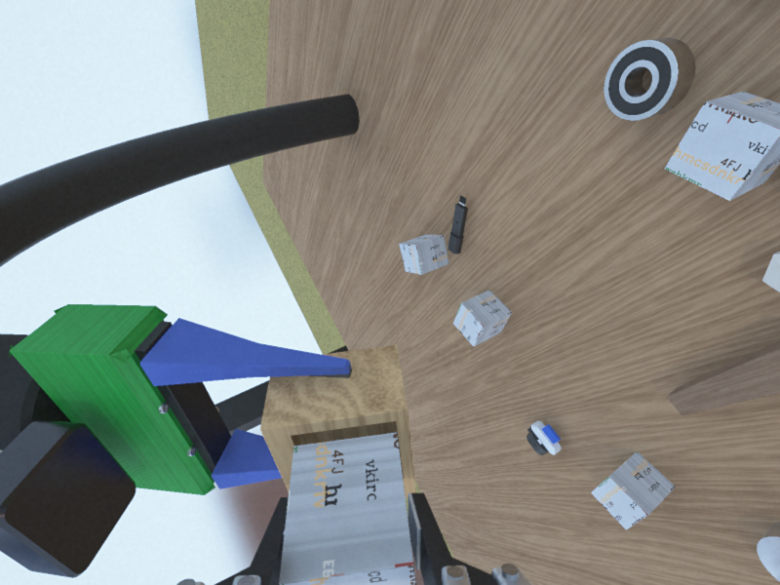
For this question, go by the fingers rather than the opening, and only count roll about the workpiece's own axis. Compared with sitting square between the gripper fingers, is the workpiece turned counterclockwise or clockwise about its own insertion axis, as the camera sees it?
Counterclockwise
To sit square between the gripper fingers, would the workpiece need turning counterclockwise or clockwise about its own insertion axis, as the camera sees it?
Clockwise
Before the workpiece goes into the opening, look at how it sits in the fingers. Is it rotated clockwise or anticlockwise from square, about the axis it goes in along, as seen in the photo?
It's rotated anticlockwise from square.
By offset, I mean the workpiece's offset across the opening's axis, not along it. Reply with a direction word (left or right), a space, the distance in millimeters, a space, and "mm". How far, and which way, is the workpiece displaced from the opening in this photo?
right 1 mm
